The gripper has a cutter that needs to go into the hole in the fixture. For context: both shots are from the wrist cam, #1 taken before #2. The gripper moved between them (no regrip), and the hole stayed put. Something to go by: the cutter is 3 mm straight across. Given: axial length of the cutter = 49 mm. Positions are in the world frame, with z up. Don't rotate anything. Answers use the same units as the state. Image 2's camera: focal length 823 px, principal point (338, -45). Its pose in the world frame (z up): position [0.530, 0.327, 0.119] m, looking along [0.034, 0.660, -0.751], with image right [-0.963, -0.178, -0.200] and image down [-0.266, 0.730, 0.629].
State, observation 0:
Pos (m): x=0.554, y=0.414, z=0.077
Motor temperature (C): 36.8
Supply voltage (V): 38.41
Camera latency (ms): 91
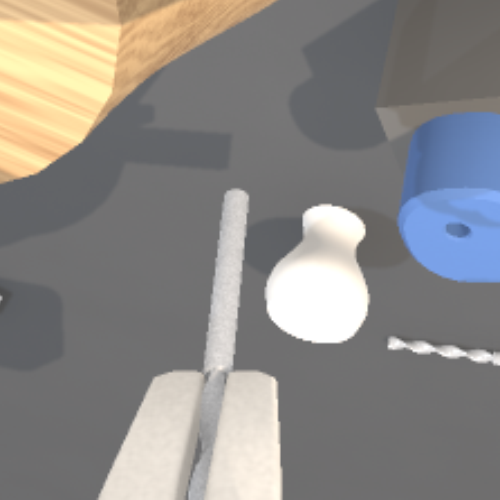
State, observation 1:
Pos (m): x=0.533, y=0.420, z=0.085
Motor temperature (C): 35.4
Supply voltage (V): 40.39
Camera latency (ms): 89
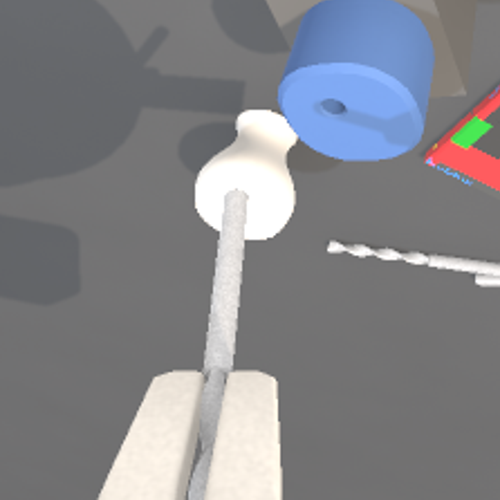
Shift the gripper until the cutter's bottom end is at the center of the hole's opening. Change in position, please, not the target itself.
x=-0.009, y=0.000, z=-0.017
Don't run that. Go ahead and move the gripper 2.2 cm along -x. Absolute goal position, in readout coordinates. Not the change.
x=0.511, y=0.420, z=0.085
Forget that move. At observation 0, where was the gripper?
x=0.554, y=0.414, z=0.077
